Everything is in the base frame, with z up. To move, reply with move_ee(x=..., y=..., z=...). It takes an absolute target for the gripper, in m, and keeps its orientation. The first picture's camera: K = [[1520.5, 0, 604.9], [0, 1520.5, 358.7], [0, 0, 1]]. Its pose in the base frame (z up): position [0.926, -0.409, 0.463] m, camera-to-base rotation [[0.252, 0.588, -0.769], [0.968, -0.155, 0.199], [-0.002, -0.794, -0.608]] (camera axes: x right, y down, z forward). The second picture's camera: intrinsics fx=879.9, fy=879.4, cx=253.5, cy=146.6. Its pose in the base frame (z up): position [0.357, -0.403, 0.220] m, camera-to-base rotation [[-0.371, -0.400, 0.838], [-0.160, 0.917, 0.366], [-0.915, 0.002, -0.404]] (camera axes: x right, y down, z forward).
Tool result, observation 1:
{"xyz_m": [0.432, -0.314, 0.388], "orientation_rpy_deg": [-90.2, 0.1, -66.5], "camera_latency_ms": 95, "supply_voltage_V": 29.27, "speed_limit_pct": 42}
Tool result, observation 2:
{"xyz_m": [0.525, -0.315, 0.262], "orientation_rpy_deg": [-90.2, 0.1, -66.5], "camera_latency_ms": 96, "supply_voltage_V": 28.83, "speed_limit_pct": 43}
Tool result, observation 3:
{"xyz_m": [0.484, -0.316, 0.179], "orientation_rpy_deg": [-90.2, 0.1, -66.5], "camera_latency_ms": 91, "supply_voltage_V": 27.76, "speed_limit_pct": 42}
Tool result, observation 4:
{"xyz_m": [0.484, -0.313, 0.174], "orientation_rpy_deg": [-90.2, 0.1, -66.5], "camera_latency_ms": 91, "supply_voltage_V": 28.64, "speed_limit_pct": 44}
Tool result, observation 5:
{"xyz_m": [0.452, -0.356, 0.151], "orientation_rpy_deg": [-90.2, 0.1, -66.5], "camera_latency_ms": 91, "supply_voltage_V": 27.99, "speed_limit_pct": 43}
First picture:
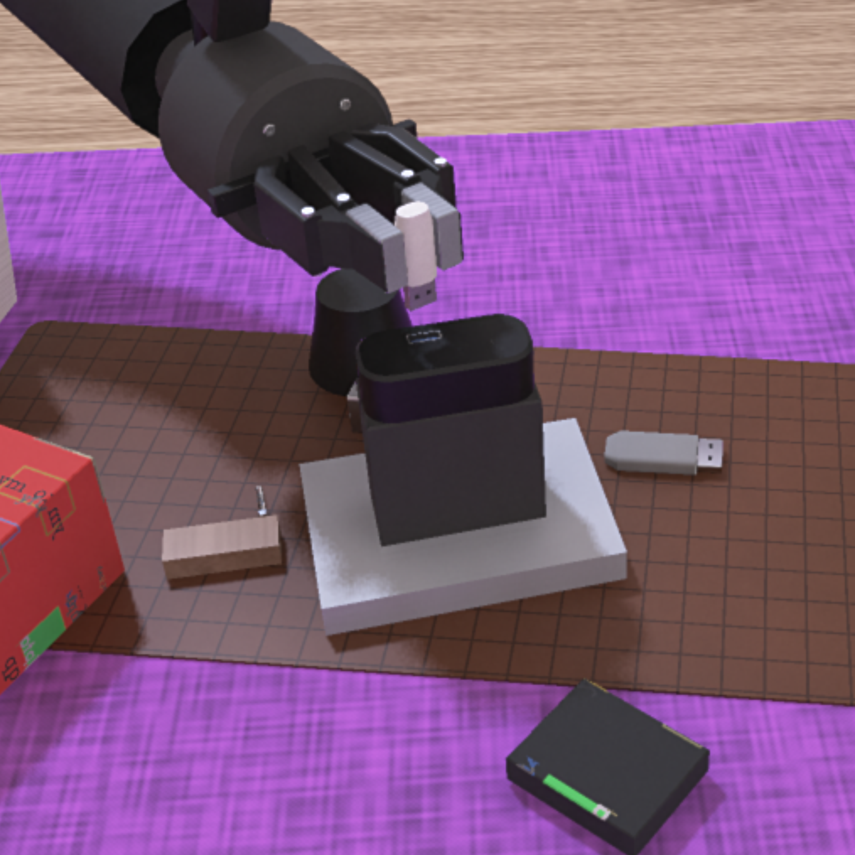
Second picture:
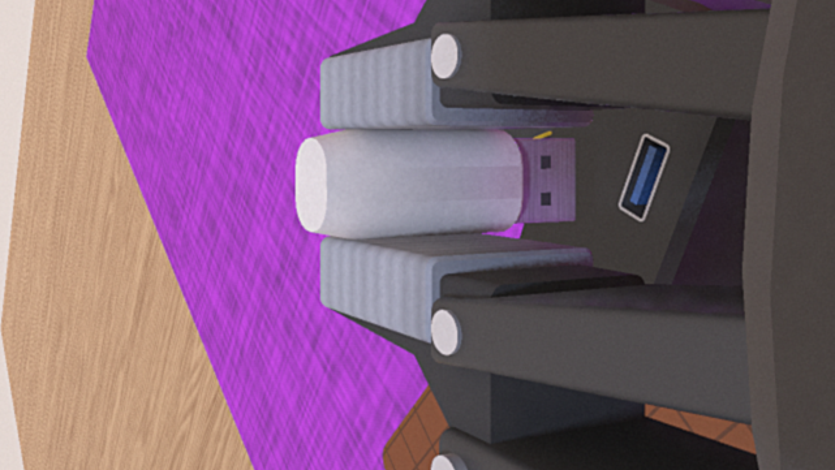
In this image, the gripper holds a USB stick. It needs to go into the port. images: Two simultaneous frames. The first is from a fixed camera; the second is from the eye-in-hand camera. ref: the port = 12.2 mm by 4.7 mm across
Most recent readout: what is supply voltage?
27.99 V

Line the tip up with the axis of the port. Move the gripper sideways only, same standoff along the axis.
move_ee(x=0.452, y=-0.356, z=0.151)

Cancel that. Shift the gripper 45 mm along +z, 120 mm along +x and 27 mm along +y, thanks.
move_ee(x=0.572, y=-0.329, z=0.196)
